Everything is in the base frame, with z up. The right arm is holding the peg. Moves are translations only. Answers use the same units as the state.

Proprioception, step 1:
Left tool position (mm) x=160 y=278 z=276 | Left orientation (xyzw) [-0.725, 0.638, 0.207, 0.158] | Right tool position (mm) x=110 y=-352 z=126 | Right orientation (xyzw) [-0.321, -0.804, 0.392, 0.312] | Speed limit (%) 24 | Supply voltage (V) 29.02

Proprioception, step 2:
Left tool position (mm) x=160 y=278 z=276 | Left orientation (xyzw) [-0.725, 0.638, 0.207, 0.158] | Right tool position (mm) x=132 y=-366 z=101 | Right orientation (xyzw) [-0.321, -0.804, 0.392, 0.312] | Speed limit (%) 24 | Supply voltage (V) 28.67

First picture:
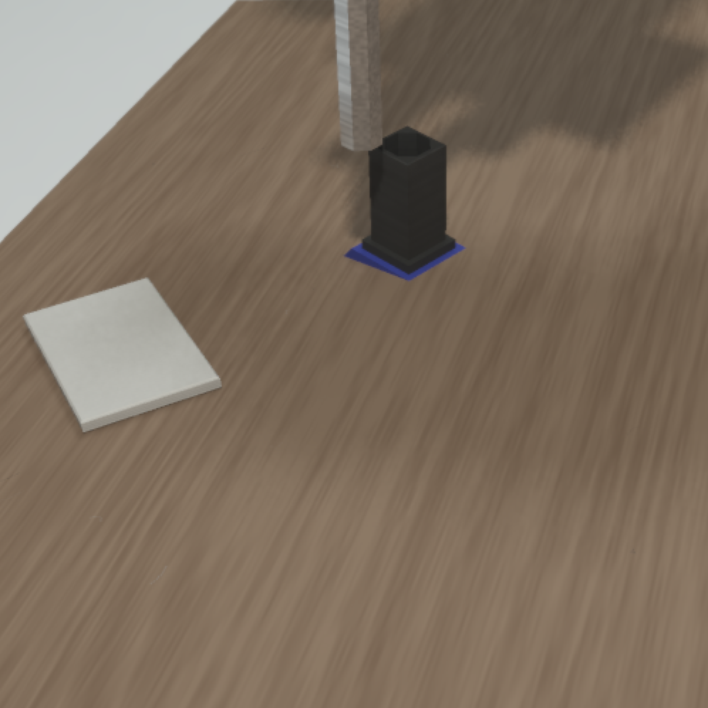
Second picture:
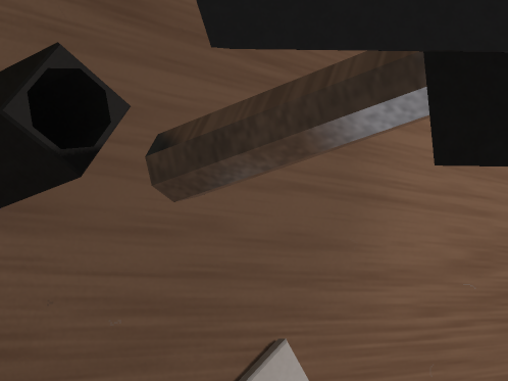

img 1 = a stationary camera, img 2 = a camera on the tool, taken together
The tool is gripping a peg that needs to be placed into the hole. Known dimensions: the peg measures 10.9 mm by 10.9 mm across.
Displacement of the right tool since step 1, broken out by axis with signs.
x=22 y=-14 z=-25
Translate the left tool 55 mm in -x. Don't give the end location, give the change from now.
x=-55 y=0 z=0
